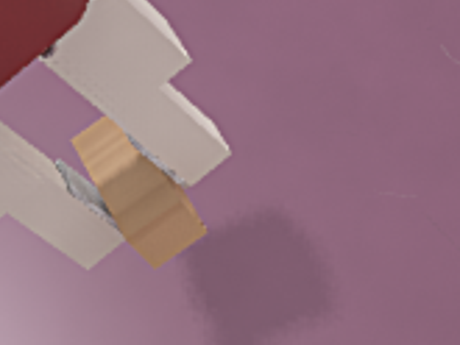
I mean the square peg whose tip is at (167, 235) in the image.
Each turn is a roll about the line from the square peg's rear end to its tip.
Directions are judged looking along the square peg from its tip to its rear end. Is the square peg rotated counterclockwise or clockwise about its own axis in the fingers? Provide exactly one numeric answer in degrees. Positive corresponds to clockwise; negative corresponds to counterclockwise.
6
